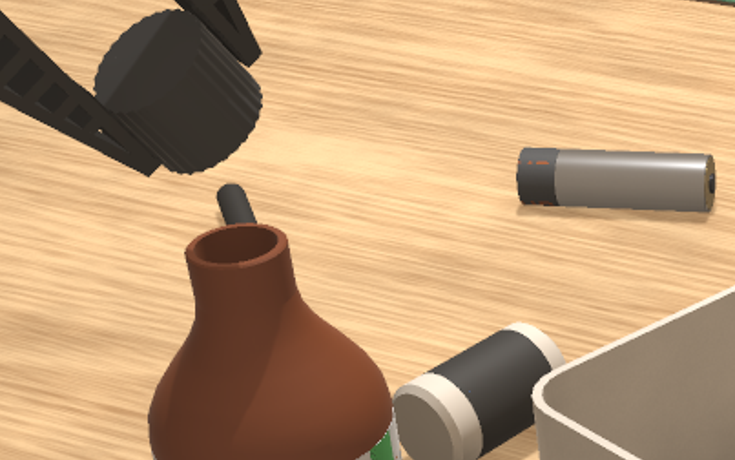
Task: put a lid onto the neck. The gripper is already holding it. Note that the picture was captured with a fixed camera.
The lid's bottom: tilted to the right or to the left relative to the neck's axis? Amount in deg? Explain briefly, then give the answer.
Bottom at (209, 123)
20 mm back along its center line: (158, 71)
If it were straight, that would be at (193, 45)
The difference has a component of 39.7 px to the left
At about 4.27 px/mm, that's 39.7 / 4.27 = 9.3 mm
Its top leans asin(9.3 / 20) = 28° that way, so its bottom points to the right
Answer: 28° right
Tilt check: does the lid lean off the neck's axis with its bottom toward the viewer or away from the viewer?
Away
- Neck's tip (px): (235, 244)
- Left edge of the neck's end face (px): (186, 252)
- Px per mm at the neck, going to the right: 4.0
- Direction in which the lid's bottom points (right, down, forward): [0.39, 0.45, 0.80]
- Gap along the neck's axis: 33.4 mm
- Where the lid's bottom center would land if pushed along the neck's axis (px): (235, 245)
